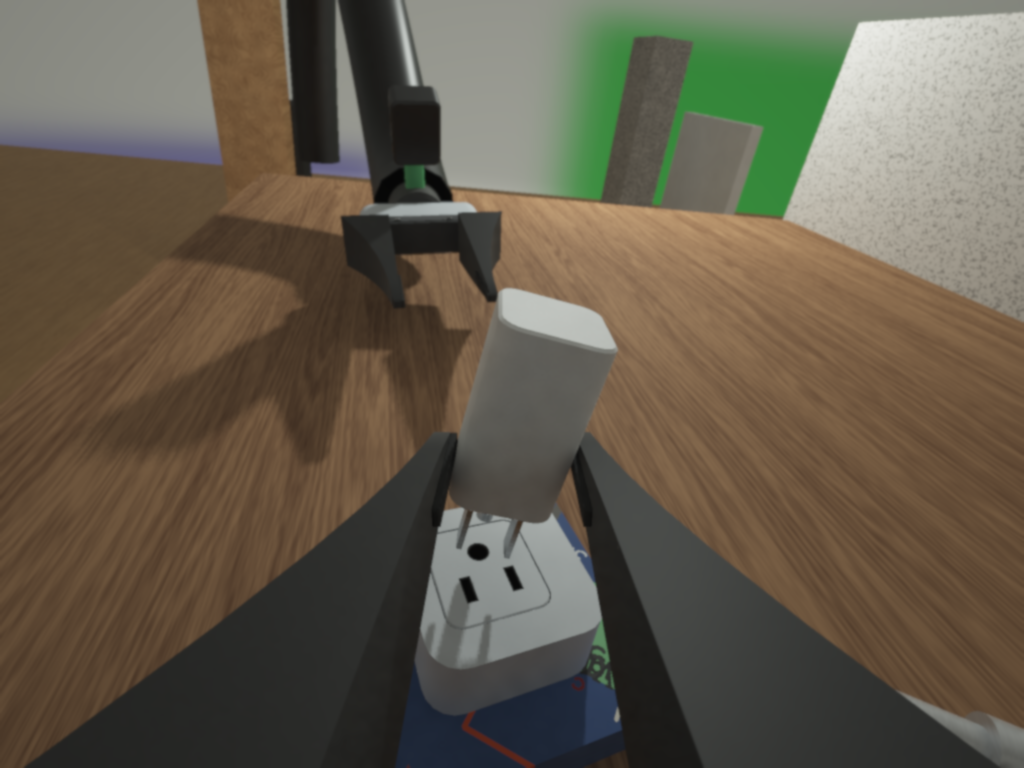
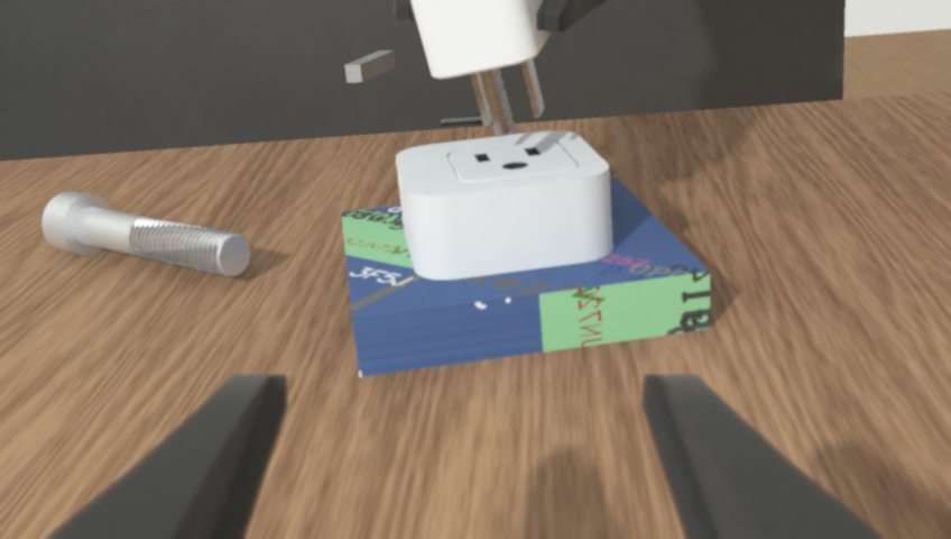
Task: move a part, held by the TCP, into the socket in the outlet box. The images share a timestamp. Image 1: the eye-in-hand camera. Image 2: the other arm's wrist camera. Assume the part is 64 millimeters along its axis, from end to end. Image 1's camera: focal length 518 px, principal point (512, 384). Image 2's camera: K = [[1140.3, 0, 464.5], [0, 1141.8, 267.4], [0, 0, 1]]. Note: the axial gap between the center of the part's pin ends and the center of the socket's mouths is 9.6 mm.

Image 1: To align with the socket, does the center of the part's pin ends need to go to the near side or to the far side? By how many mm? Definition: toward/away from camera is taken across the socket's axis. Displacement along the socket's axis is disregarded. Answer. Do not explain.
4.0 mm to the near side

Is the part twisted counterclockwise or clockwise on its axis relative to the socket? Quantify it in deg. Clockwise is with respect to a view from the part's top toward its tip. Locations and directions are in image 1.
21 degrees clockwise

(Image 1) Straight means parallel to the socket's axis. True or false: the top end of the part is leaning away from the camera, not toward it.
True
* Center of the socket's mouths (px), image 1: (484, 568)
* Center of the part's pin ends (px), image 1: (483, 532)
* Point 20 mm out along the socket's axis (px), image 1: (492, 516)
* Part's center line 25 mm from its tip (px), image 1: (508, 458)
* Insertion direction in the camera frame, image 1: [-0.12, 0.85, 0.52]
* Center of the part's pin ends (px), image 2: (510, 125)
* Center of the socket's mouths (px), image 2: (510, 159)
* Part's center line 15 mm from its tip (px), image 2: (495, 64)
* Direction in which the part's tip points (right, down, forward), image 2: [0.25, 0.89, 0.37]
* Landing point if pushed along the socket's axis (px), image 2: (513, 164)
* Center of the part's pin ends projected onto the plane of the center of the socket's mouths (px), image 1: (480, 555)
